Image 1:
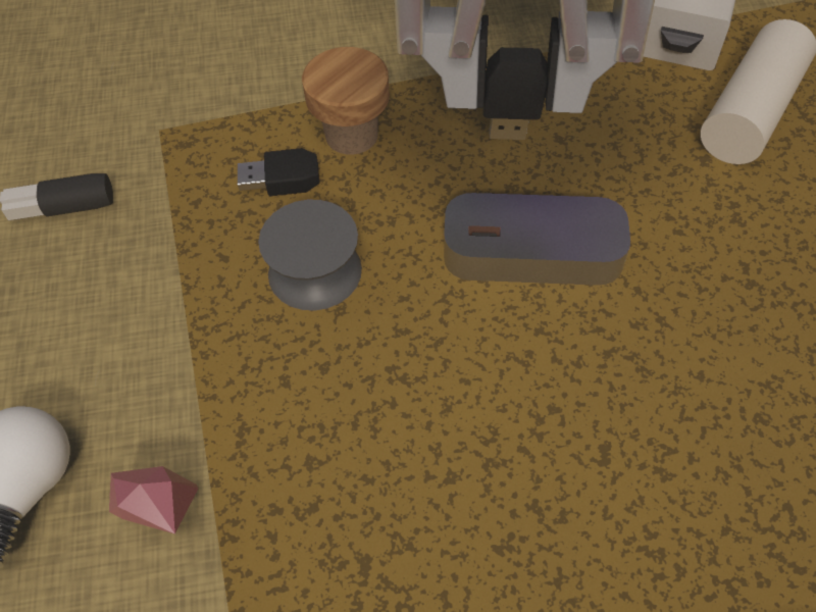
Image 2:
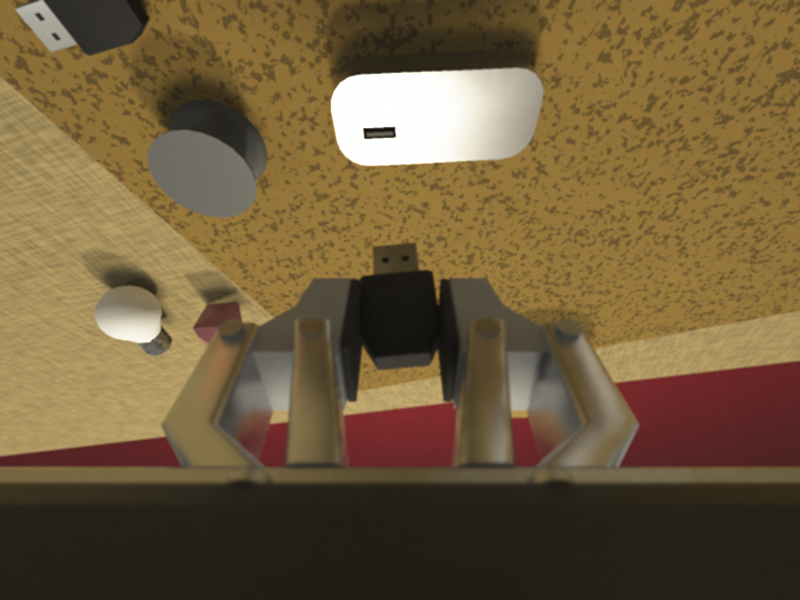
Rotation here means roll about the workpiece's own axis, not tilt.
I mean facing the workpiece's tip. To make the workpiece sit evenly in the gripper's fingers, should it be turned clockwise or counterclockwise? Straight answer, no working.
counterclockwise
